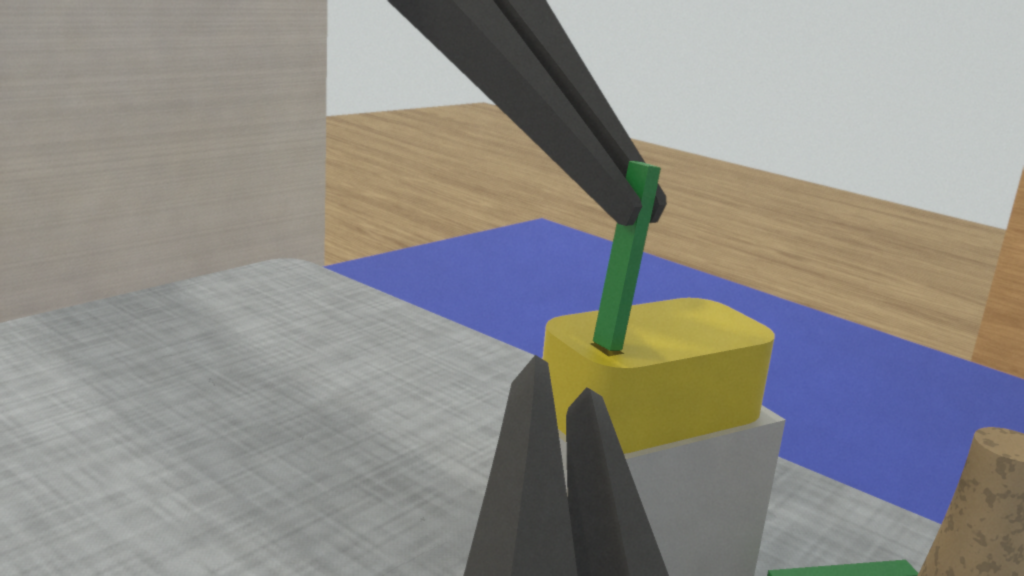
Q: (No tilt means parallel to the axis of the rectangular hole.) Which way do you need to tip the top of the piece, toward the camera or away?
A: toward
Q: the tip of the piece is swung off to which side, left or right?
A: left
